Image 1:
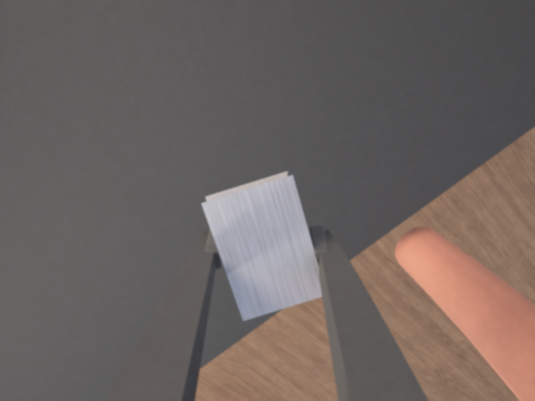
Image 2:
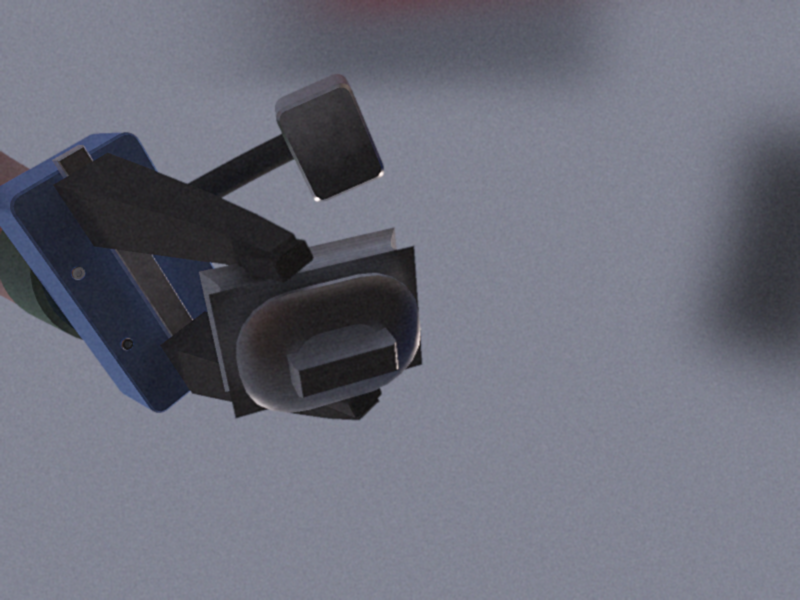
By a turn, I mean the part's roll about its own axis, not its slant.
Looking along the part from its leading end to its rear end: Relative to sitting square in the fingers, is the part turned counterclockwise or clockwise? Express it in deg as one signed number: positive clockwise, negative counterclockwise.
17
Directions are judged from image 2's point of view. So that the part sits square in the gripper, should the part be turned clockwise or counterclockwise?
counterclockwise
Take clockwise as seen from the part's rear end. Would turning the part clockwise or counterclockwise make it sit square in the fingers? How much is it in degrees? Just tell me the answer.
clockwise, 17°
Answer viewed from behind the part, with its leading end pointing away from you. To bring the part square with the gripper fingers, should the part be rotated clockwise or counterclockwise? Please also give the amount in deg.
clockwise, 17°
